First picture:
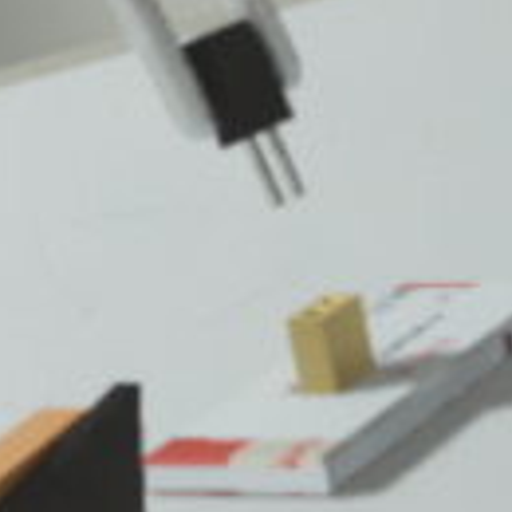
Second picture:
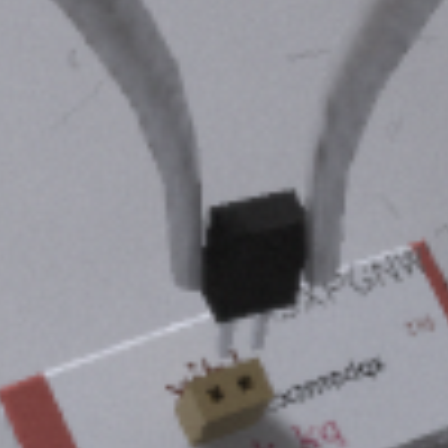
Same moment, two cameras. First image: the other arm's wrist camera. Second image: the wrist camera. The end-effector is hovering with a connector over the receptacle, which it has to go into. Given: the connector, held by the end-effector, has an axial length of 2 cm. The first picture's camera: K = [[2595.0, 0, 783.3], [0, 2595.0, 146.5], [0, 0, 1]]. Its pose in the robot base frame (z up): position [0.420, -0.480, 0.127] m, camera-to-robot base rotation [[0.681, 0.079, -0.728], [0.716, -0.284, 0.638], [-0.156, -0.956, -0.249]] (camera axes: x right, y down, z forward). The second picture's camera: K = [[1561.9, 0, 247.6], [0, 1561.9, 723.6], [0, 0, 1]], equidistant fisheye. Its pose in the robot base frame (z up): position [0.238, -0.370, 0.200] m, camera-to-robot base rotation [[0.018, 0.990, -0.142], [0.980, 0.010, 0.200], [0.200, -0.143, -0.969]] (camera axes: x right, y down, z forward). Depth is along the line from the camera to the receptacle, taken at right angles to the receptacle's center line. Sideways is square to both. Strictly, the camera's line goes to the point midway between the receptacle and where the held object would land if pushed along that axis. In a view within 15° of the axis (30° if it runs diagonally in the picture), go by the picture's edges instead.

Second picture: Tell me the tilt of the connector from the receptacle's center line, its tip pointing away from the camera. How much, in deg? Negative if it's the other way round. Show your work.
Tip at (239, 349)
20 mm back along its center line: (261, 213)
If it were straight, that would be at (284, 265)
The difference has a component of 39.5 px farther from the camera
At about 9.98 px/mm, that's 39.5 / 9.98 = 4.0 mm
Its top leans asin(4.0 / 20) = 12° that way, so its tip points closer to the camera
Answer: -12
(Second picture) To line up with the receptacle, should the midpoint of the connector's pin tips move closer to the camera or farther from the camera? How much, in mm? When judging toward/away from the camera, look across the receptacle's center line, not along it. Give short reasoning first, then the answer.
The second picture: tip at (239, 349), receptacle at (231, 388)
The first picture: tip at (289, 201), receptacle at (323, 306)
Let g be the gap along the axis, d the offset away from the second picture's camera, and s the offset to the right in the second picture
s ≈ -1.2 mm
In the second picture it looks 3.7 mm out along the axis: 0.39 g + 0.92 d + 0.01 s = 3.7
In the first picture it looks 11.8 mm out along the axis: 0.96 g + 0.28 d + 0.02 s = 11.8
Solving: g = 12.7 mm, d = -1.4 mm
Answer: Farther, 1.4 mm
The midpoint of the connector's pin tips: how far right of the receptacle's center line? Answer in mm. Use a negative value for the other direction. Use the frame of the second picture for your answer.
-1.2
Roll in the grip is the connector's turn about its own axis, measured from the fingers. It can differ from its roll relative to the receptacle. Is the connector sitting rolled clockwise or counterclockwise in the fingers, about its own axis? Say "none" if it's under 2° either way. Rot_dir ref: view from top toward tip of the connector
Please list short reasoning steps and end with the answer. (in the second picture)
Across its tip, its midline runs from (218, 355) to (261, 344)
Square in the fingers, that would run from (216, 349) to (262, 350)
So it's rolled about 19° counterclockwise
Answer: Counterclockwise
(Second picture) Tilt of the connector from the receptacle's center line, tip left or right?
Right
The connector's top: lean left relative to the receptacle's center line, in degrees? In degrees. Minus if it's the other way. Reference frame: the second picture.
12
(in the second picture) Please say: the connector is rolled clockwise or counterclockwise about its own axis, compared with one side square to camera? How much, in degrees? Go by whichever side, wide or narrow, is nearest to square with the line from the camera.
Counterclockwise, 29°
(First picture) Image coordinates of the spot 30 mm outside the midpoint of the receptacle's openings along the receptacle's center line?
(266, 42)
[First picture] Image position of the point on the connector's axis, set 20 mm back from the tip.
(212, 31)
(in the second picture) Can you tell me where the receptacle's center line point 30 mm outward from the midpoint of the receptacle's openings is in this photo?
(296, 272)
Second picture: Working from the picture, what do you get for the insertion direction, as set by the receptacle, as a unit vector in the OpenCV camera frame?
[-0.20, 0.14, 0.97]
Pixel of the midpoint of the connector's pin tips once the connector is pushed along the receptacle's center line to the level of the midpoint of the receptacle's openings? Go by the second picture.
(216, 394)
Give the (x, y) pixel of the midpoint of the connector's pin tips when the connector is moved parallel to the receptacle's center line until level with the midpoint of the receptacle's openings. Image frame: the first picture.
(313, 312)
